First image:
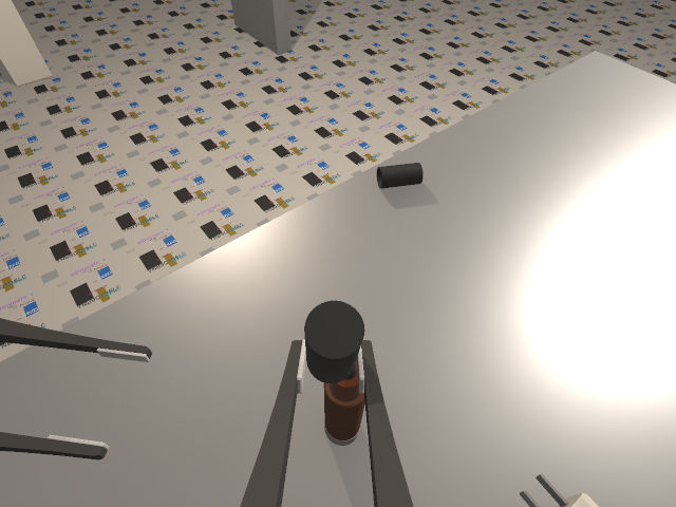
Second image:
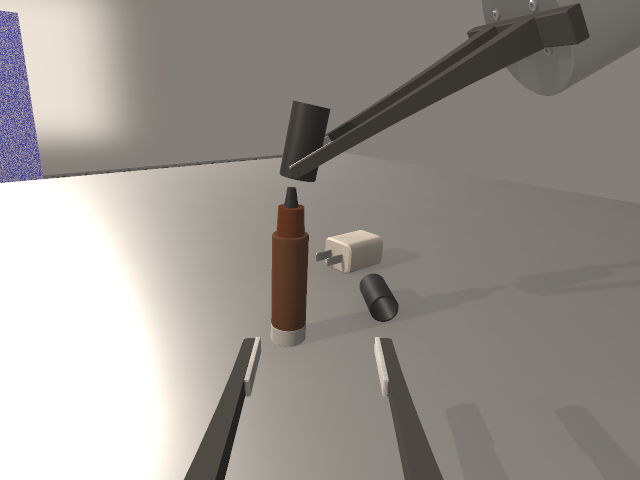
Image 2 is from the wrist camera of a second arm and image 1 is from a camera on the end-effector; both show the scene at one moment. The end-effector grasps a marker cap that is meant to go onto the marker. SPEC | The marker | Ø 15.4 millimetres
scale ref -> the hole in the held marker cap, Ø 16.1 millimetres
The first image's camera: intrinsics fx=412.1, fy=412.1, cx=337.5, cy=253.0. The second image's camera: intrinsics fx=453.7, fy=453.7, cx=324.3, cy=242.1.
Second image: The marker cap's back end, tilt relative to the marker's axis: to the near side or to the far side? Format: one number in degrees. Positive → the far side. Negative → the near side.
2
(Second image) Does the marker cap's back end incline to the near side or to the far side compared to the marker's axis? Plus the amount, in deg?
Far side, 2 degrees
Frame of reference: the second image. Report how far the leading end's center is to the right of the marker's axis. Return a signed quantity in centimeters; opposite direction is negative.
0.3
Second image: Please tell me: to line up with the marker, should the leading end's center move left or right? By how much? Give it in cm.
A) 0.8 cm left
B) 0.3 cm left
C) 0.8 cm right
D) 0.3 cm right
B
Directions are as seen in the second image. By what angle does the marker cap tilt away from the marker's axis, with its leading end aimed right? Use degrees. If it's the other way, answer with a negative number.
-10
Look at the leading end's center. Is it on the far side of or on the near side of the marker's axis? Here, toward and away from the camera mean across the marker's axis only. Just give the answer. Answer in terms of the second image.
Near side
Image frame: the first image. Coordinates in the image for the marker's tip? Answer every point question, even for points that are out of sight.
[348, 360]
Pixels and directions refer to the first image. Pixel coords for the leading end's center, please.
[330, 358]
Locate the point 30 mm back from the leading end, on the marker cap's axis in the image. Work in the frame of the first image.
[333, 334]
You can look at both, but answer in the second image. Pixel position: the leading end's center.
[297, 177]
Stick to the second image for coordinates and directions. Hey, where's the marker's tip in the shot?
[291, 187]
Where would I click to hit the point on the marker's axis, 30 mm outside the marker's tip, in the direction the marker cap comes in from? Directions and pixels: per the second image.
[293, 128]
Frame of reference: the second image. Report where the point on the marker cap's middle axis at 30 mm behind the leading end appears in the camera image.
[309, 116]
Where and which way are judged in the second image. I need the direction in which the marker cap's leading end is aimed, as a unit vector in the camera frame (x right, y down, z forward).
[-0.21, 0.94, 0.27]
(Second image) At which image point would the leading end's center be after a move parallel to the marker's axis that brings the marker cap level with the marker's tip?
[297, 190]
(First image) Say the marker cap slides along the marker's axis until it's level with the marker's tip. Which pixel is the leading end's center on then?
[330, 366]
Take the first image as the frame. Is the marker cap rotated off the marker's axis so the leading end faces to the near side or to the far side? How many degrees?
Far side, 10 degrees
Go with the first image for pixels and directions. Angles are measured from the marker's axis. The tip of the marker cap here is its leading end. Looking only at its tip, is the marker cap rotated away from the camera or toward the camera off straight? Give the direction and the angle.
Away from the camera, 10°
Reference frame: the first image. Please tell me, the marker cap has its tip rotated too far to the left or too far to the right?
Too far to the left.
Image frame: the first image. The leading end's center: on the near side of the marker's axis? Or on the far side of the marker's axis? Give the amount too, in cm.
Near side, 0.3 cm
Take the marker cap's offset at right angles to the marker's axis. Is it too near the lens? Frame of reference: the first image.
Yes
